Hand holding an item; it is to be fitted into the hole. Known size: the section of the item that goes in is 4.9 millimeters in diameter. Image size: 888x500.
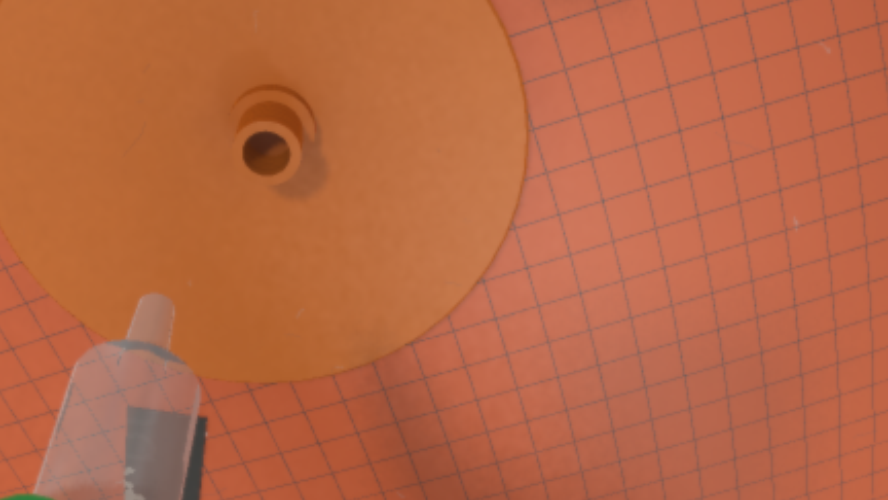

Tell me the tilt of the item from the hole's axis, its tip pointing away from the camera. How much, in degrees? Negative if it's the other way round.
-8.7
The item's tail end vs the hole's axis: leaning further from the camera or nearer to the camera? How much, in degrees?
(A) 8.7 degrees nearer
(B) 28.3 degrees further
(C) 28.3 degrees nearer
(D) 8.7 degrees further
D
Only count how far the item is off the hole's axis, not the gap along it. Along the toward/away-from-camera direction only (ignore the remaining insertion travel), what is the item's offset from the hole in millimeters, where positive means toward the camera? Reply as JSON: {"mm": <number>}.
{"mm": 6.4}
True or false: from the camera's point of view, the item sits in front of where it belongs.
True
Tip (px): [156, 307]
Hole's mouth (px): [266, 153]
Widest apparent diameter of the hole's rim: 49 px
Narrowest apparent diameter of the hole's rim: 44 px
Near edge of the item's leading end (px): [159, 293]
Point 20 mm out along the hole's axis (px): [256, 203]
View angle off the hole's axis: 22.1 degrees
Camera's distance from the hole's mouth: 16.5 cm
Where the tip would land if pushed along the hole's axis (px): [225, 105]
